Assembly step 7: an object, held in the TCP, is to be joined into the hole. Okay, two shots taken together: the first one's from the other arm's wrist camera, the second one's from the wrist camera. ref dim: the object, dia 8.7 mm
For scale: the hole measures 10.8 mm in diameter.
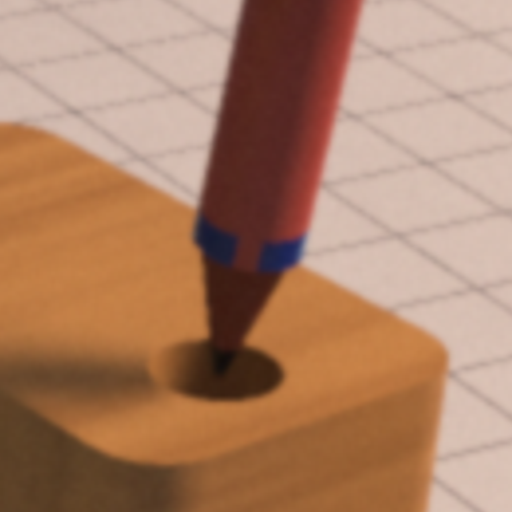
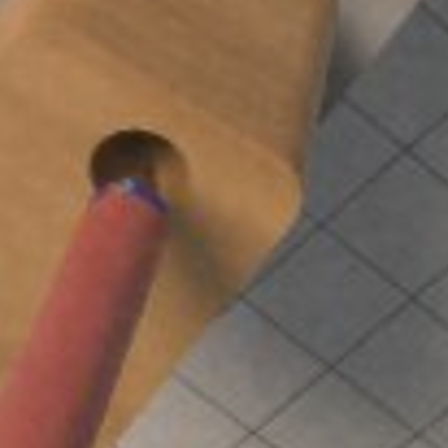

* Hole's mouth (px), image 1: (216, 370)
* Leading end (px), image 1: (218, 374)
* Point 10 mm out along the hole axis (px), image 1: (228, 253)
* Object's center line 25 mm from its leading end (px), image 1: (284, 79)
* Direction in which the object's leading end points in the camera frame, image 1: [-0.14, 0.78, 0.61]
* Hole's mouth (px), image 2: (139, 173)
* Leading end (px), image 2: (148, 171)
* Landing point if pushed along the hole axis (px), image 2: (148, 170)
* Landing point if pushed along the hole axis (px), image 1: (218, 376)
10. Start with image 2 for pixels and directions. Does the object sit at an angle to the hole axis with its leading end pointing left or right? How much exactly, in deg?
Right, 2 deg
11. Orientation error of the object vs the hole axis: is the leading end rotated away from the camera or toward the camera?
Away
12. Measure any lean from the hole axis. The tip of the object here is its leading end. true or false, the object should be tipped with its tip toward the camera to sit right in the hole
true
